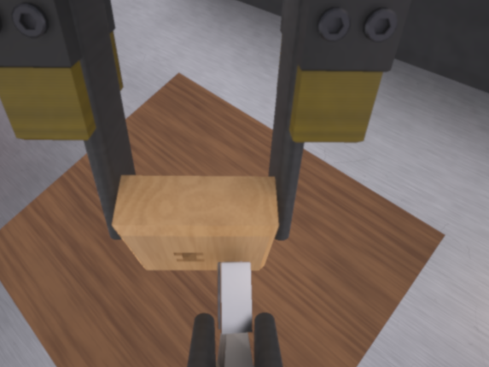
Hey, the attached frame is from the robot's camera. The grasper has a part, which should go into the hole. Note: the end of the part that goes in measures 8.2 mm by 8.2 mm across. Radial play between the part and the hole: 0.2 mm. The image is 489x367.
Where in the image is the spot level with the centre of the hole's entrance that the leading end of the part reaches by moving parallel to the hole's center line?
(232, 253)
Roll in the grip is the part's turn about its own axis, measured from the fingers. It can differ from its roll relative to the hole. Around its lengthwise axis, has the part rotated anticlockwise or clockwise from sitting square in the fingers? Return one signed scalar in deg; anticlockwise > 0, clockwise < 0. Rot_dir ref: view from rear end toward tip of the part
-12
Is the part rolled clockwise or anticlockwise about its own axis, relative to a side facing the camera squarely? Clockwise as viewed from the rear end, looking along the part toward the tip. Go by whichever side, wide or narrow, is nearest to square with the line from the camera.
clockwise
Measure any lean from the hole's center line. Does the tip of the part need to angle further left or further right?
Further right
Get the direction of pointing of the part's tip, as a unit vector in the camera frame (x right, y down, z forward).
[-0.02, -0.97, 0.23]
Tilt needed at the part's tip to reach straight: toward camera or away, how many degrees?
Away, 17°
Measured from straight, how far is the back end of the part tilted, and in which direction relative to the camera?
17°, away from the camera
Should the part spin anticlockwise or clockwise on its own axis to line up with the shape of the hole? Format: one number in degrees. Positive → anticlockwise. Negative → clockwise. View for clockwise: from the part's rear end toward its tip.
10
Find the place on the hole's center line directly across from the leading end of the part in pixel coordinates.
(189, 265)
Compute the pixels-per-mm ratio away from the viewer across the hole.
1.0
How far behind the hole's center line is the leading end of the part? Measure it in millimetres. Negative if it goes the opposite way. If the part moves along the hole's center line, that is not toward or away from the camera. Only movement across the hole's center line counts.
-4.2
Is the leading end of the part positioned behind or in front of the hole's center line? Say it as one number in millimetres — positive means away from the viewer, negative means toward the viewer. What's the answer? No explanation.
-4.2
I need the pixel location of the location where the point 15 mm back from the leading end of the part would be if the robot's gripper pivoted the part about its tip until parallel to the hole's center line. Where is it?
(233, 318)
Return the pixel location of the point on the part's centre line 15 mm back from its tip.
(233, 318)
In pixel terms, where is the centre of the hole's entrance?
(189, 257)
